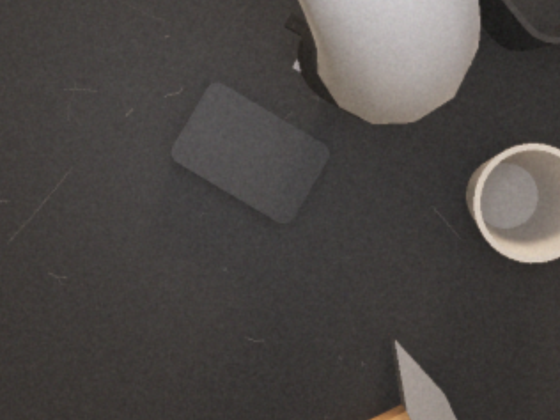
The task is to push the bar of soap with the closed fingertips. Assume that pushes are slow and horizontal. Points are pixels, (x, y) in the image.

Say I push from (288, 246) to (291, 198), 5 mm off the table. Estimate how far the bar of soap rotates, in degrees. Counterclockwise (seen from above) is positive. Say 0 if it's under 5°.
15
